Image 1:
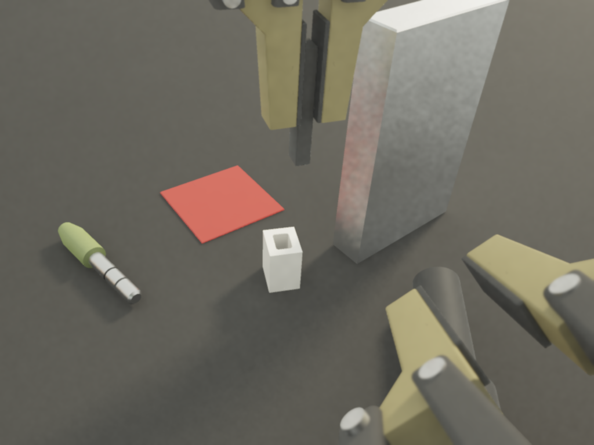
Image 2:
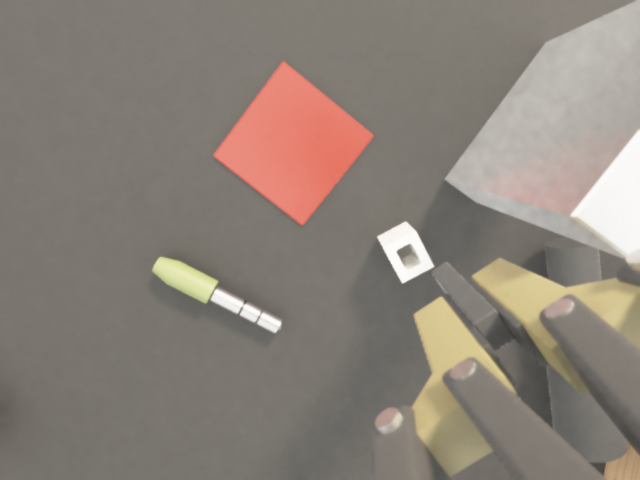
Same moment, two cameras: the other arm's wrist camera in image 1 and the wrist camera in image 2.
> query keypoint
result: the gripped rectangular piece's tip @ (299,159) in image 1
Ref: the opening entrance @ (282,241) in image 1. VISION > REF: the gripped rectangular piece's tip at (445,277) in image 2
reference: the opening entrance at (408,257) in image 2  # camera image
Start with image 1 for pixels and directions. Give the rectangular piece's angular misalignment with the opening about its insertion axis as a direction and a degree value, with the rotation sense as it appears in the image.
anticlockwise 7 deg
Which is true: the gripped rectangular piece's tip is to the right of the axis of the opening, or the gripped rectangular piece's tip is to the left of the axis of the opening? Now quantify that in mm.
5 mm right
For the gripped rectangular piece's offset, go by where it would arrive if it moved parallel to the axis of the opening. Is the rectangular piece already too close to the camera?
No
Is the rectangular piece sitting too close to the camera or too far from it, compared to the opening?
Too far
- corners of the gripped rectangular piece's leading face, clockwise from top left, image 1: (288,154), (302,152), (310,164), (295,166)
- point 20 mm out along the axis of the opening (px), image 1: (283,200)
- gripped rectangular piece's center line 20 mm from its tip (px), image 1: (302,106)
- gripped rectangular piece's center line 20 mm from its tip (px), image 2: (465,299)
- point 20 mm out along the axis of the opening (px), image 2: (419,271)
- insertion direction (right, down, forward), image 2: [0.01, -0.19, 0.98]
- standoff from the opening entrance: 37 mm
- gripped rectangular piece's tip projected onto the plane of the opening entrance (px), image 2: (420,249)
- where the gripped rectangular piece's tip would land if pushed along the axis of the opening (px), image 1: (294,238)
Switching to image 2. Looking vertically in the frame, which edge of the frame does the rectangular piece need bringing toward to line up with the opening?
The bottom edge
